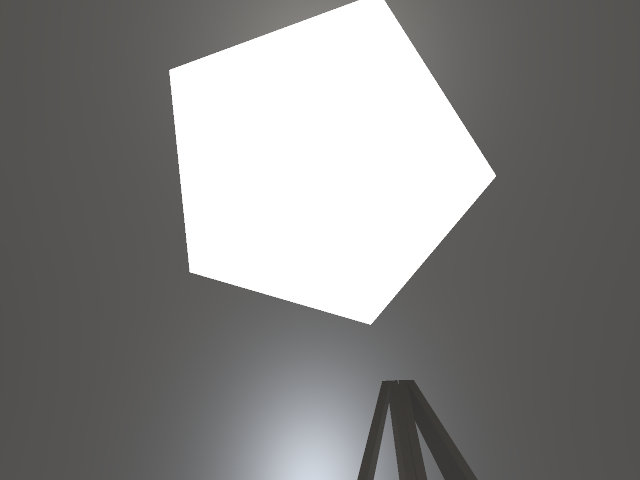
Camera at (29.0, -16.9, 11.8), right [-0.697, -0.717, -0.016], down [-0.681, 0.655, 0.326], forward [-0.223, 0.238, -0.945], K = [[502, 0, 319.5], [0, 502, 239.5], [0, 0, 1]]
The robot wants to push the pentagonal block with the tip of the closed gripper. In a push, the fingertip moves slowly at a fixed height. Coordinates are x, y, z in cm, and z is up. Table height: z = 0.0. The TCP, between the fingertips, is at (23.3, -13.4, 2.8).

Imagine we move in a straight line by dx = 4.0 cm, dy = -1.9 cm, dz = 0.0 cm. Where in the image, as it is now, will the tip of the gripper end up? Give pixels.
(331, 197)

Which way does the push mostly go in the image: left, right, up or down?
up

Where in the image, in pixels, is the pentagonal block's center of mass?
(322, 153)

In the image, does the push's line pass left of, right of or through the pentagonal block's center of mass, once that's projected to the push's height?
Through it

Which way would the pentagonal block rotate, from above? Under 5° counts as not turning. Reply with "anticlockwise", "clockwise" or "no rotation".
no rotation

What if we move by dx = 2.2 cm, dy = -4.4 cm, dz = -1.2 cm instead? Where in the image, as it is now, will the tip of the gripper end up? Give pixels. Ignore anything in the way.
(479, 160)

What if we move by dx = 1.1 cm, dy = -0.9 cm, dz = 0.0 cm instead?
(392, 330)

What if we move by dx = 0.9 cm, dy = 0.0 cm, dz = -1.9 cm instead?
(363, 321)

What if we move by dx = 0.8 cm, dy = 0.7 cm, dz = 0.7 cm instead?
(349, 406)

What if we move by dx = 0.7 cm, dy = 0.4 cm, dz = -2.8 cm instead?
(352, 318)
